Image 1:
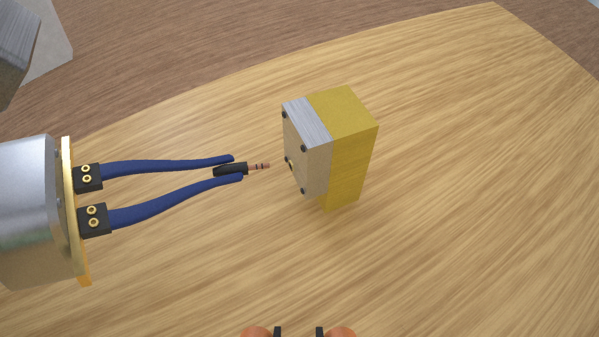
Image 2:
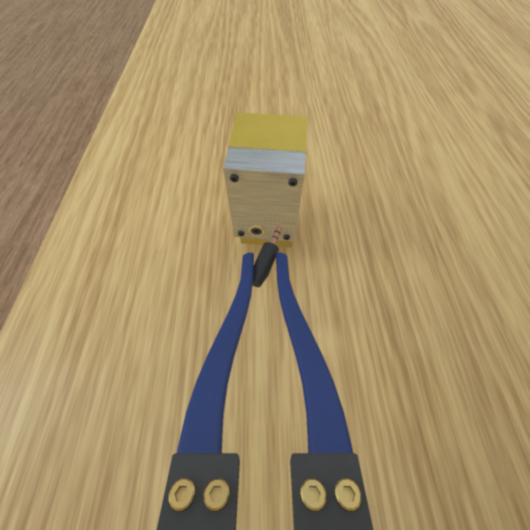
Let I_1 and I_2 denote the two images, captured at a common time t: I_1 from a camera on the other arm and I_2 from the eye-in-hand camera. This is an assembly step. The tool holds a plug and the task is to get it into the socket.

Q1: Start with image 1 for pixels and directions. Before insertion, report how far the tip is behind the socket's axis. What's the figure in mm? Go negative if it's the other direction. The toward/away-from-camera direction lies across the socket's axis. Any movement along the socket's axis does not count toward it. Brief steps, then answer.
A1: Image 1: tip at [269, 165], socket at [290, 166]
Image 2: tip at [279, 226], socket at [256, 231]
Let g be the gap along the axis, d the offset away from image 1's camera, and s the offset downward in image 1
s ≈ -5.4 mm
In image 1 it looks 12.1 mm out along the axis: 0.98 g + 0.21 d = 12.1
In image 2 it looks 11.8 mm across the axis (right is positive): -0.47 d + 0.88 s = 11.8
Solving: g = 19.9 mm, d = -35.2 mm
Answer: -35.2

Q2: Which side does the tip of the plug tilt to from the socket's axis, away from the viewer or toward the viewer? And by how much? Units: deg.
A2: 8° toward

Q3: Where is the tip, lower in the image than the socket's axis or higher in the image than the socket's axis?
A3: Higher

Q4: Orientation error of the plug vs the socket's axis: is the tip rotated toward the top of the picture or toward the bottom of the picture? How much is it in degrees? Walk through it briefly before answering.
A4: Tip at [269, 165]
30 mm back along its center line: [222, 171]
If it were straight, that would be at [224, 180]
The difference has a component of 9.7 px toward the top of the picture
At about 1.6 px/mm, that's 9.7 / 1.6 = 6.1 mm
Its back end leans asin(6.1 / 30) = 12° that way, so its tip points toward the bottom of the picture
Answer: 12° down
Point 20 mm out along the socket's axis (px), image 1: [265, 175]
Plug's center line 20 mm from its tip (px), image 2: [266, 256]
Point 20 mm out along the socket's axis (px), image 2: [252, 256]
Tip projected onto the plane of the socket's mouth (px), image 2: [282, 198]
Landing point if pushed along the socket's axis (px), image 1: [298, 155]

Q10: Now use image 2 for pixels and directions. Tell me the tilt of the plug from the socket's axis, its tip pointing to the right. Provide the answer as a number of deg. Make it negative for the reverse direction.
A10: +14
